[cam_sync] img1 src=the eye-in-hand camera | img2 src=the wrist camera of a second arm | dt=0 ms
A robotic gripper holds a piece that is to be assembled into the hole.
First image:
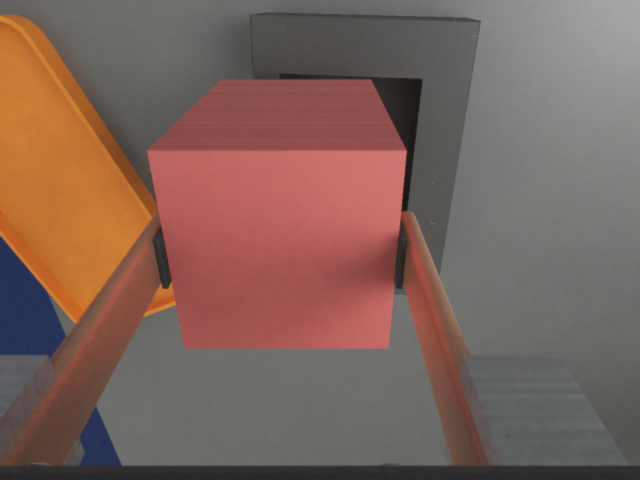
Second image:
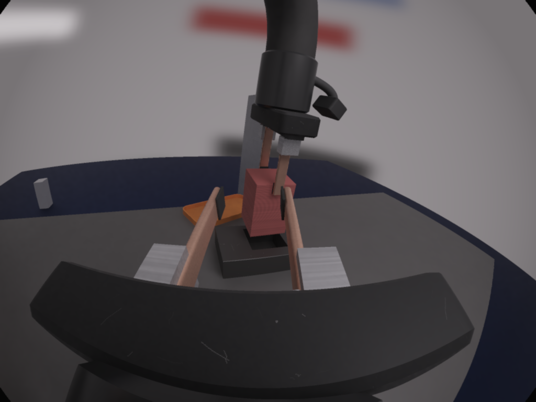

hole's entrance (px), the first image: (346, 146)
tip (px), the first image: (297, 152)
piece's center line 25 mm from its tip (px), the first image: (294, 173)
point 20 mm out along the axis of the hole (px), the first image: (344, 160)
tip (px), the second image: (262, 224)
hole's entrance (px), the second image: (264, 237)
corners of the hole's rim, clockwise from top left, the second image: (242, 228), (274, 226), (288, 246), (252, 250)
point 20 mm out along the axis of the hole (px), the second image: (266, 227)
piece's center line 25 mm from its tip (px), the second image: (264, 211)
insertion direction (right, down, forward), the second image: [-0.13, 0.91, 0.39]
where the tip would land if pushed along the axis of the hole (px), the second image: (261, 230)
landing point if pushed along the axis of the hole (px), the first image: (302, 143)

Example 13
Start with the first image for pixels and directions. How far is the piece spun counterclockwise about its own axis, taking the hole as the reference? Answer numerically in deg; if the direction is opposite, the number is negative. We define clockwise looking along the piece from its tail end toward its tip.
1

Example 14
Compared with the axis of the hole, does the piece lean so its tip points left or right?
left

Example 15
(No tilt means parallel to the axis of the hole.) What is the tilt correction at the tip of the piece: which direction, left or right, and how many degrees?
Right, 6°
